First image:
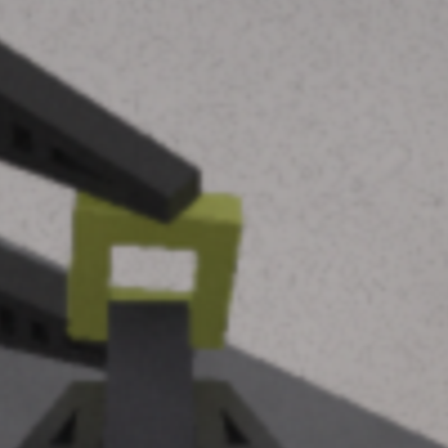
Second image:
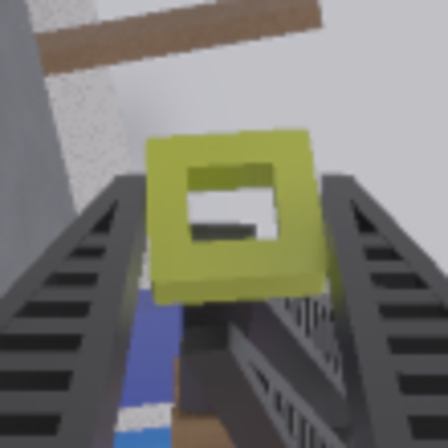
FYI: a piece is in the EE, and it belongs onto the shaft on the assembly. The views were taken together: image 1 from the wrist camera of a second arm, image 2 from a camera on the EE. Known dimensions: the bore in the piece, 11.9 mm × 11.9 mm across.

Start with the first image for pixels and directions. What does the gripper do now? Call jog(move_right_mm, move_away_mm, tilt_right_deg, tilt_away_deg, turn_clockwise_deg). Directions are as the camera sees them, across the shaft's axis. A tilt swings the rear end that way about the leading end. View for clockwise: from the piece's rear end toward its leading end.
jog(-0.4, 1.4, -3, -3, 4)
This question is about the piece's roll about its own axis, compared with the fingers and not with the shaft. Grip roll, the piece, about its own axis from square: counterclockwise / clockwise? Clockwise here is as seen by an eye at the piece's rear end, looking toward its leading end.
counterclockwise
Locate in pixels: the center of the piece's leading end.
[151, 283]
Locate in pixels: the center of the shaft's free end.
[149, 323]
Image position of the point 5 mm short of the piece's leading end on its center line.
[153, 262]
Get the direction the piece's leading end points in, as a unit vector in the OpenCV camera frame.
[-0.06, 0.66, -0.75]
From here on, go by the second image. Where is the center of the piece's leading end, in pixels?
[232, 226]
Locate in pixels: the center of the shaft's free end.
[220, 251]
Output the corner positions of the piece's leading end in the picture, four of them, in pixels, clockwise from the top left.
[147, 163], [306, 154], [326, 295], [152, 306]
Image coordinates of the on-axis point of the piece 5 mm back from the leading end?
[232, 207]
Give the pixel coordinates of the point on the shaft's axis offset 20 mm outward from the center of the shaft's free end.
[227, 179]
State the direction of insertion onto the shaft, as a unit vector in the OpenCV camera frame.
[-0.03, 0.53, 0.85]
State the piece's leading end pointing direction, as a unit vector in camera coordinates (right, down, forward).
[0.03, 0.57, 0.82]
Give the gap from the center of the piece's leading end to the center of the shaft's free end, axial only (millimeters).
7
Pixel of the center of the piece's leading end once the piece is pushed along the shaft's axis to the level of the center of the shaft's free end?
[230, 249]
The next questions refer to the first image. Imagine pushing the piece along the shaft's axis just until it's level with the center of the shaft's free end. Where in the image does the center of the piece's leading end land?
[152, 316]
